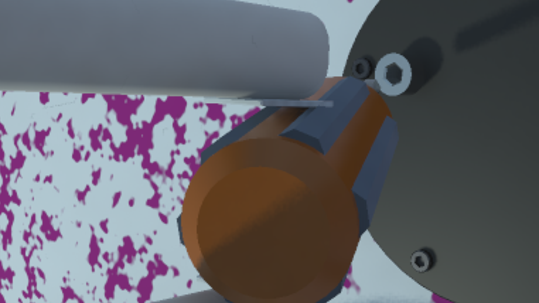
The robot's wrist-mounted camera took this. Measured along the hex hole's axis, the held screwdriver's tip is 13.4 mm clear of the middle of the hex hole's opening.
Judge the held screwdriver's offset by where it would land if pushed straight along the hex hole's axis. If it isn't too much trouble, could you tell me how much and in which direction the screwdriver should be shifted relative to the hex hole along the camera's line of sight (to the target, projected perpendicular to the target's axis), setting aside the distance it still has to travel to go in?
1.2 mm away from the camera

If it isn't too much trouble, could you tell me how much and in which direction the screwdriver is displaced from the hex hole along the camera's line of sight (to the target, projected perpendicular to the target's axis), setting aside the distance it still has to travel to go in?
1.2 mm toward the camera

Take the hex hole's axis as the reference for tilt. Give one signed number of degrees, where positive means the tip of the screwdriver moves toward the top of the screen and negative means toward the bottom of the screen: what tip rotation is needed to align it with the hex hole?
-7

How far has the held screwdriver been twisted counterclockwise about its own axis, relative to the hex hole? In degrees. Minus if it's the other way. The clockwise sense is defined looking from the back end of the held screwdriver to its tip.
-23

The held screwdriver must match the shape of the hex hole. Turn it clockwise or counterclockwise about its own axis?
Counterclockwise

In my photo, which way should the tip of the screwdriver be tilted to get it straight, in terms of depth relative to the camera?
Toward the camera

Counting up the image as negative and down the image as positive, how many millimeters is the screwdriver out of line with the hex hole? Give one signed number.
+4.1 mm
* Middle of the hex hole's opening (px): x=392, y=74
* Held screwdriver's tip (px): x=371, y=87
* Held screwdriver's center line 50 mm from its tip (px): x=351, y=114
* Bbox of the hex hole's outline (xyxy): [384, 64, 401, 84]
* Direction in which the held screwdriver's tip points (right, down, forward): [0.22, -0.17, 0.96]
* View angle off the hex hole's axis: 32 degrees
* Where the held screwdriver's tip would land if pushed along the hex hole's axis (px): x=395, y=88
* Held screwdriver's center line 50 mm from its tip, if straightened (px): x=257, y=87
